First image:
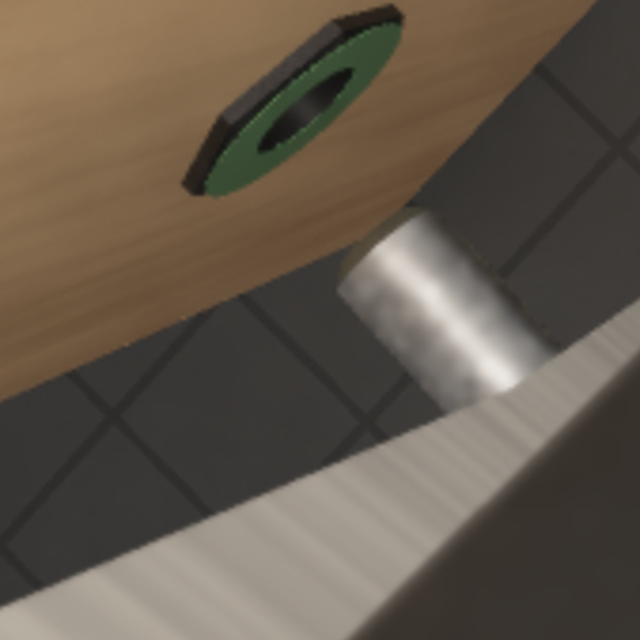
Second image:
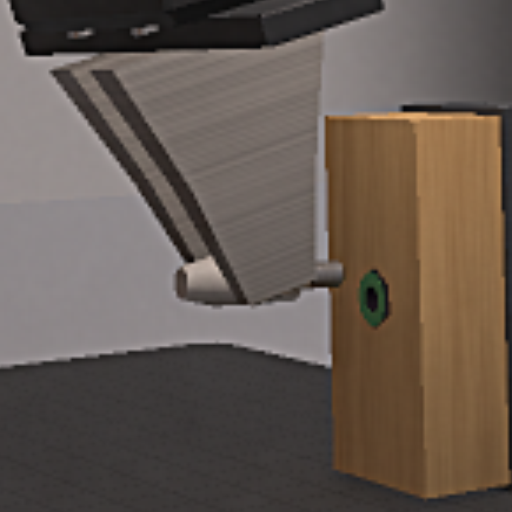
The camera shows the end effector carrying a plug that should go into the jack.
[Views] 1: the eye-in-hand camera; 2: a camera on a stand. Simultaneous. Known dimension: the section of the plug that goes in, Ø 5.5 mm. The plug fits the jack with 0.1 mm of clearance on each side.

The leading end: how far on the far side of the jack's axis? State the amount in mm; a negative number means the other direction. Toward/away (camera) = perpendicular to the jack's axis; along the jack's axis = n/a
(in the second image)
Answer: -2.1
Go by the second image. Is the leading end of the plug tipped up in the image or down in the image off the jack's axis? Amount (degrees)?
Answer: Down, 2°
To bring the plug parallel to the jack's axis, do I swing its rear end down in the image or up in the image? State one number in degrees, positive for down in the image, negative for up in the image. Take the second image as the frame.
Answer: +2
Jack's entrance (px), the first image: [305, 109]
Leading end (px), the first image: [375, 237]
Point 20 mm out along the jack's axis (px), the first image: [602, 418]
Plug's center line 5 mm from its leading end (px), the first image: [451, 321]
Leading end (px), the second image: [340, 273]
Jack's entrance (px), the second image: [371, 298]
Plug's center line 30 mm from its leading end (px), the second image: [205, 281]
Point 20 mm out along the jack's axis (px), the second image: [285, 308]
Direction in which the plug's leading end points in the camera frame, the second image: [0.81, 0.00, 0.58]
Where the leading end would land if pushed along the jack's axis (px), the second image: [373, 270]
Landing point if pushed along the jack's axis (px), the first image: [255, 112]
